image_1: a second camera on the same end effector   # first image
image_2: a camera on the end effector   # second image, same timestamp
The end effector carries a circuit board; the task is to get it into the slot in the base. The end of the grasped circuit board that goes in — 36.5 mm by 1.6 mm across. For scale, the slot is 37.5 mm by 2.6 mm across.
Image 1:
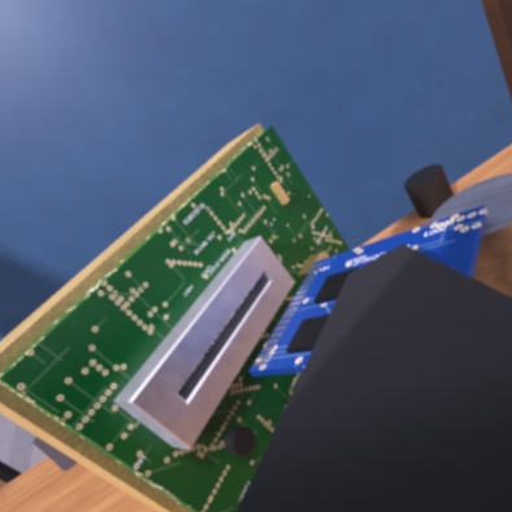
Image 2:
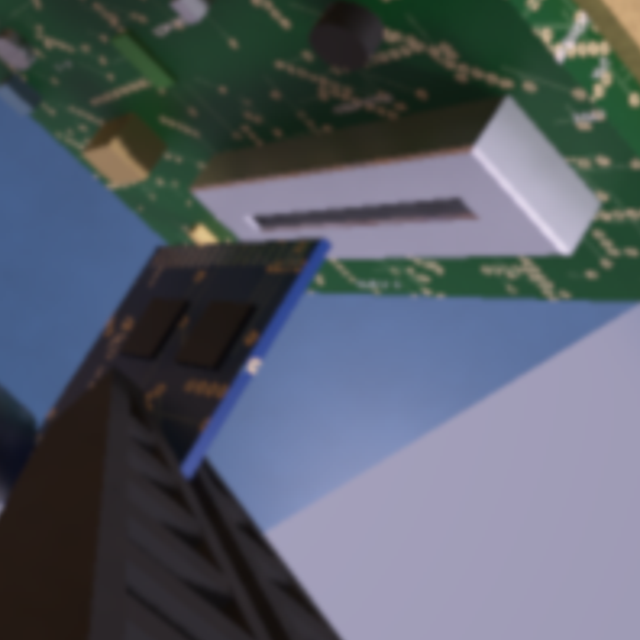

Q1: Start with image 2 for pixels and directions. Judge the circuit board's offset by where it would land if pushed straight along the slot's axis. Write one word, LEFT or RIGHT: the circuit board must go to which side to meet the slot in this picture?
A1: RIGHT
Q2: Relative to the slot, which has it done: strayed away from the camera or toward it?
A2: away
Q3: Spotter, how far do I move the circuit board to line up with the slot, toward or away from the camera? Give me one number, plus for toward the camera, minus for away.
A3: +5.4 mm
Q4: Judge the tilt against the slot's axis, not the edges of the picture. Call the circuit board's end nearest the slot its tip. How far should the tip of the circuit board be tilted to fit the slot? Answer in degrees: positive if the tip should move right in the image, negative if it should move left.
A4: +2°
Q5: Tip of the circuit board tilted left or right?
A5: Left
